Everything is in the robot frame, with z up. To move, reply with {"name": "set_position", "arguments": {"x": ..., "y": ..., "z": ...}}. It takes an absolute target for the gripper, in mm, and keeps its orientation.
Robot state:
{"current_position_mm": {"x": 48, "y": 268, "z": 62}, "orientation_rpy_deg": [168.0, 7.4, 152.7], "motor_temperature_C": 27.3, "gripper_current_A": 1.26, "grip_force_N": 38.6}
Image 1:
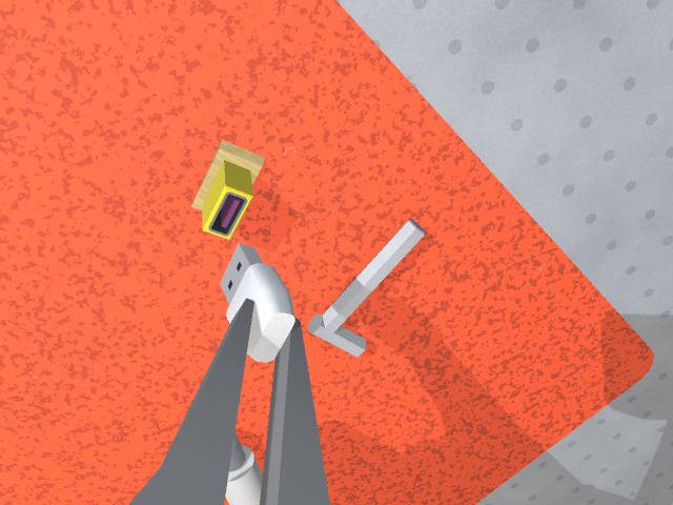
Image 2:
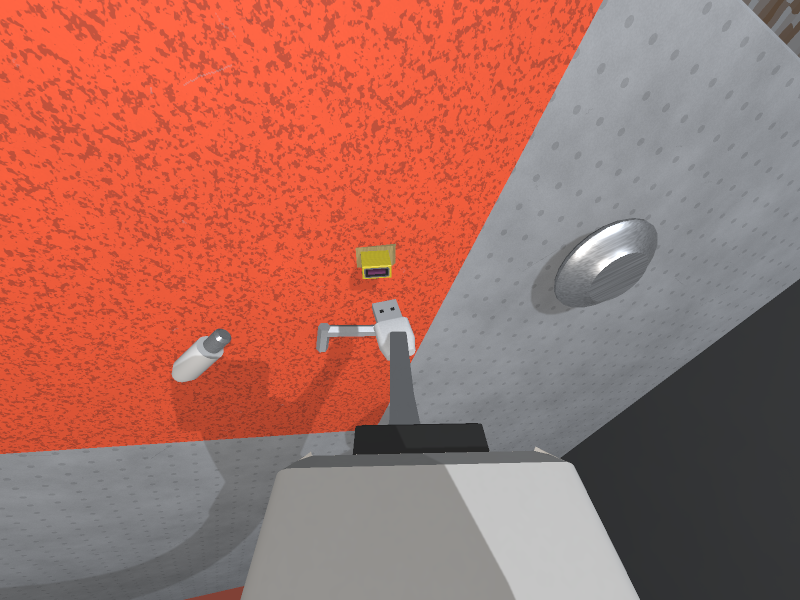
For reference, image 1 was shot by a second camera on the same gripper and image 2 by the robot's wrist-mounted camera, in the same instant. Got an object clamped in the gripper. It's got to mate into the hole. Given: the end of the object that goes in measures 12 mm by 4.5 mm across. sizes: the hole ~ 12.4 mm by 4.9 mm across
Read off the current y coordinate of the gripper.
268 mm

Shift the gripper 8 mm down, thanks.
{"name": "set_position", "arguments": {"x": 48, "y": 268, "z": 54}}
